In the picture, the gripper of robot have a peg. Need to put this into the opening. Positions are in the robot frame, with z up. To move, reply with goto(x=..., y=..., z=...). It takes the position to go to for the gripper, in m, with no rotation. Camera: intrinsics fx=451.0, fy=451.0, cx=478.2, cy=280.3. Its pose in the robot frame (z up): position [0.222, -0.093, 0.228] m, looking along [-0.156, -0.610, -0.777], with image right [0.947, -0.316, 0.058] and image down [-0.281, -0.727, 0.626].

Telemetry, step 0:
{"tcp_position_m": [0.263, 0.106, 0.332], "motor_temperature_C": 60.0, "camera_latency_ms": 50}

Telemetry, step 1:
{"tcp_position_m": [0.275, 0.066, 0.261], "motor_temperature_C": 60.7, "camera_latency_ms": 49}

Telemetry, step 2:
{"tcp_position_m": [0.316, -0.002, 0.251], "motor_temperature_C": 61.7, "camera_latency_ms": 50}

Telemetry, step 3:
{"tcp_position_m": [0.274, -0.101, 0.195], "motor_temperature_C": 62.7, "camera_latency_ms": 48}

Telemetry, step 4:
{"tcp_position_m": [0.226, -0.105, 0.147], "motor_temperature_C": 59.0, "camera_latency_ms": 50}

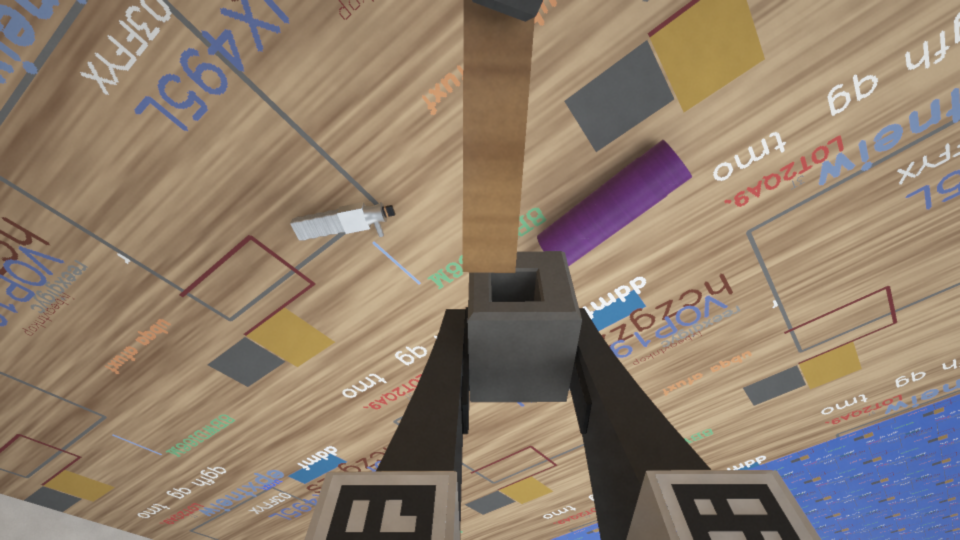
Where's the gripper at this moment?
[0.226, -0.105, 0.147]
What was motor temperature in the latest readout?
59.0 C
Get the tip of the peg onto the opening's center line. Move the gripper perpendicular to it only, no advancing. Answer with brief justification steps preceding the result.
Now at [0.226, -0.105, 0.147]
Move by [0.006, -0.002, -0.003]
x: 0.226 + 0.006 = 0.232
y: -0.105 - 0.002 = -0.107
z: 0.147 - 0.003 = 0.144
So: goto(x=0.232, y=-0.107, z=0.144)
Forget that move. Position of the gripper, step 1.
[0.275, 0.066, 0.261]
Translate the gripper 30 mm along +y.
goto(x=0.226, y=-0.075, z=0.147)
